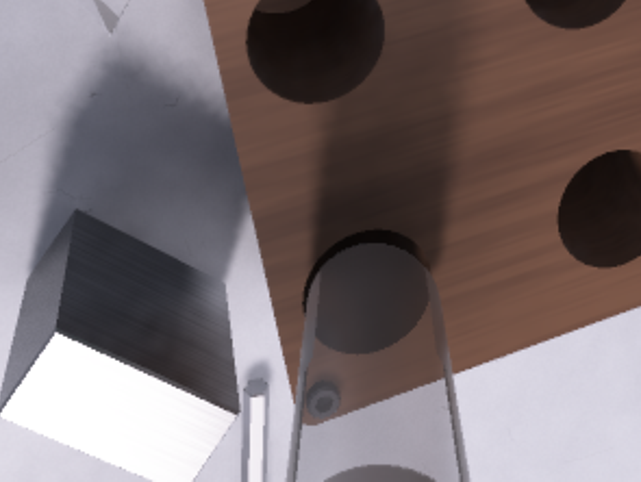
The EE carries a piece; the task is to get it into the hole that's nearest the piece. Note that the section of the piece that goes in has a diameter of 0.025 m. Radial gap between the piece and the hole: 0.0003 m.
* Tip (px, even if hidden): (373, 307)
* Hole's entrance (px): (368, 292)
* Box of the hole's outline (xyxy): [302, 229, 432, 354]
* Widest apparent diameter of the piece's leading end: 120 px
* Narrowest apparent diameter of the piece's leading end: 119 px
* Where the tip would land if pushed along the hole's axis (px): (368, 292)
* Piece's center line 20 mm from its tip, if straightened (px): (403, 388)
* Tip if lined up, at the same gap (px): (374, 307)
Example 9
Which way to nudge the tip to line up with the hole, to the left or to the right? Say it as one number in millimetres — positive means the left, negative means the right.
0
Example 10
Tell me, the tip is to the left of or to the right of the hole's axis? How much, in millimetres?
0 mm
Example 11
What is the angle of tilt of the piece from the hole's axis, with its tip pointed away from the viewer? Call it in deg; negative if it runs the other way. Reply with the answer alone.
11
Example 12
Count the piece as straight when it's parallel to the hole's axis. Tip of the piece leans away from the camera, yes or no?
Yes
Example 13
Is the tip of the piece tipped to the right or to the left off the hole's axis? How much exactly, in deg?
10° right
